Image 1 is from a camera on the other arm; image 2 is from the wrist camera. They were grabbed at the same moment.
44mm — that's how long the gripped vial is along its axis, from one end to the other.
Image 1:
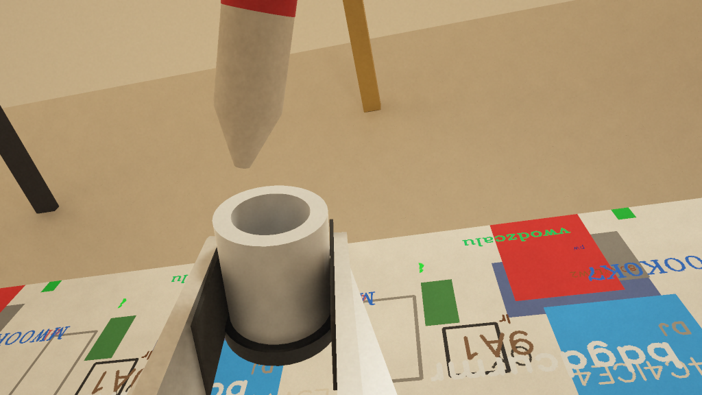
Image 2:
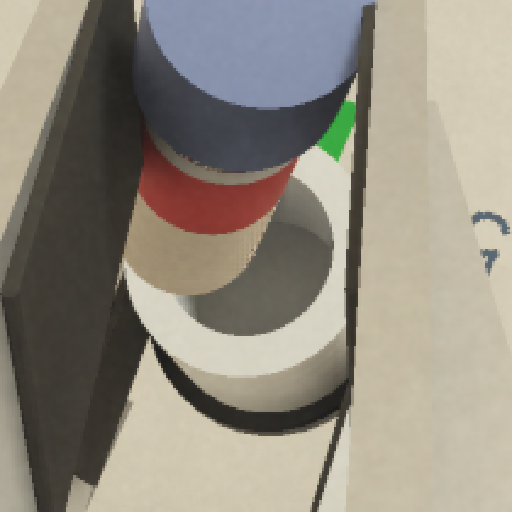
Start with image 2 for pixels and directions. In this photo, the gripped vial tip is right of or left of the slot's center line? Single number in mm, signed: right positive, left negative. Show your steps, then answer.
Tip at (176, 261), slot at (248, 249)
Gap along the axis ≈ 10.7 mm
Pushed straight in, it lands at (196, 290)
Its miss has a component of 49.8 px left
Scale that way ≈ 13.24 px/mm
Offset = 49.8 / 13.24 = 3.8 mm
Answer: -3.8
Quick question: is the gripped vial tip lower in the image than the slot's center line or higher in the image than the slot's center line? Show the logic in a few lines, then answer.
Tip at (176, 261), slot at (248, 249)
Gap along the axis ≈ 10.7 mm
Pushed straight in, it lands at (196, 290)
Its miss has a component of 41.8 px down in the image
Scale that way ≈ 13.4 px/mm
Offset = 41.8 / 13.4 = 3.1 mm
Answer: lower
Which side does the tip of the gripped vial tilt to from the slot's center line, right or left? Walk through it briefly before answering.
Tip at (176, 261)
30 mm back along its center line: (228, 103)
If it were straight, that would be at (98, 146)
The difference has a component of 124.2 px right
At about 18.27 px/mm, that's 124.2 / 18.27 = 6.8 mm
Its back end leans asin(6.8 / 30) = 13° that way, so its tip points left
Answer: left
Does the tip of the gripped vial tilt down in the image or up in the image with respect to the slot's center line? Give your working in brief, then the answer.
Tip at (176, 261)
30 mm back along its center line: (228, 103)
If it were straight, that would be at (98, 146)
The difference has a component of 47.9 px up in the image
At about 17.86 px/mm, that's 47.9 / 17.86 = 2.7 mm
Its back end leans asin(2.7 / 30) = 5° that way, so its tip points down in the image
Answer: down
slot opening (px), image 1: (270, 212)
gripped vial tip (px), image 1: (242, 165)
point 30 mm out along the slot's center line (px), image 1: (250, 21)
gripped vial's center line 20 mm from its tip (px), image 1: (257, 22)
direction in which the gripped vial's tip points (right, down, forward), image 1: [-0.18, 0.91, 0.36]
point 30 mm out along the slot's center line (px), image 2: (197, 143)
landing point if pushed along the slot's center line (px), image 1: (250, 226)
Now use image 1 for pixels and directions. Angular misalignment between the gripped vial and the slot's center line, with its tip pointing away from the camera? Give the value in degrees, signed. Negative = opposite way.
-6
